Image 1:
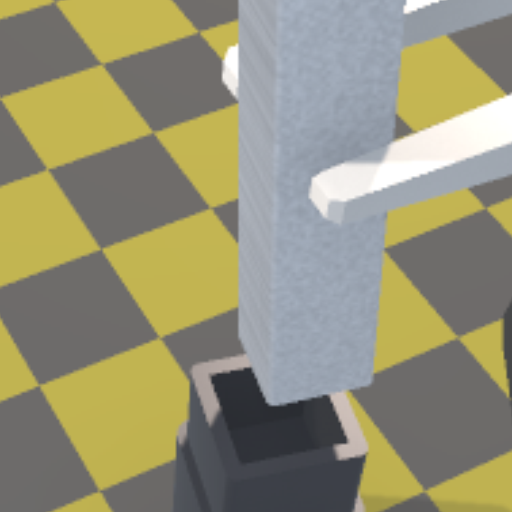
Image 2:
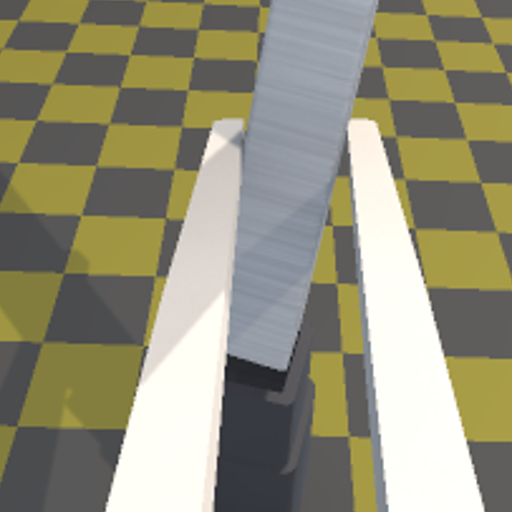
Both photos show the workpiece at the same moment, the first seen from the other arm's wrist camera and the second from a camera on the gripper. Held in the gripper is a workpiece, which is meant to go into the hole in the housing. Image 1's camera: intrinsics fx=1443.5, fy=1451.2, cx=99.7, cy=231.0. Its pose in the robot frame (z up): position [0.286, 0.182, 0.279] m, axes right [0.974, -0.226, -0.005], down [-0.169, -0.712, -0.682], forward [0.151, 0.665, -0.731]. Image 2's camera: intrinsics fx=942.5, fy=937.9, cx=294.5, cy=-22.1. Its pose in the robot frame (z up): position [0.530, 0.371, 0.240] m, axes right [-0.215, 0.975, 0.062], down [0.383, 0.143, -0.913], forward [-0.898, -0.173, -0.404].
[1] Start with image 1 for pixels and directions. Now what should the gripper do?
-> Tilt the workpiece's top 4.4 degrees right and 5.1 degrees towards the camera, pivoting on its leading end. Shift the workpiece 3.4 mm left and 3.5 mm towards the camera. Then push it straight in.
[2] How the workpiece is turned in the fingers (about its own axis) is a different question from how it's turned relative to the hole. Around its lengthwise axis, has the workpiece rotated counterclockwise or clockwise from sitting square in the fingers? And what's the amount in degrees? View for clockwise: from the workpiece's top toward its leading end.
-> Clockwise, 12.5 degrees
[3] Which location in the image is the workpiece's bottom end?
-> (303,356)
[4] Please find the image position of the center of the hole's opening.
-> (277,408)
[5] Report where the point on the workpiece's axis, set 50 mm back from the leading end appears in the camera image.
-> (313,141)
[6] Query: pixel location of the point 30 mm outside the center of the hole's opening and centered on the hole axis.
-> (292,305)
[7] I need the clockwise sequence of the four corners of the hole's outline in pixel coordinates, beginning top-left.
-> (208,375), (312,355), (349,442), (240,464)
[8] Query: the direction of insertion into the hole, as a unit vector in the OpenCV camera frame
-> [0.01, 0.68, 0.73]
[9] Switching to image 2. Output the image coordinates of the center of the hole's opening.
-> (251,351)
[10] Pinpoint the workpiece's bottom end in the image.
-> (255,329)
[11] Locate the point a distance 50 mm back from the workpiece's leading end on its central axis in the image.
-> (292,160)
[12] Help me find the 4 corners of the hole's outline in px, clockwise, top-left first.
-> (223,314), (300,330), (282,393), (198,374)
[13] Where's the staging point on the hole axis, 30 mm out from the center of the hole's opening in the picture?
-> (256,258)
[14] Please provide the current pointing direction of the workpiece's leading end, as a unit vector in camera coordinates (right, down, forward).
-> [-0.18, 0.90, 0.39]
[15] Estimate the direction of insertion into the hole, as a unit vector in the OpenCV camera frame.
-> [-0.06, 0.91, 0.40]
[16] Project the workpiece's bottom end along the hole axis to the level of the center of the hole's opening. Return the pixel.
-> (253,366)
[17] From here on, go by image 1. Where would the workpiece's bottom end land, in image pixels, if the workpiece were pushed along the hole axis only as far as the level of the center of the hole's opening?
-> (297,396)
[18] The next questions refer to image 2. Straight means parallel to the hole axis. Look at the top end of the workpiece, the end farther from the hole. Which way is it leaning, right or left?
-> Right
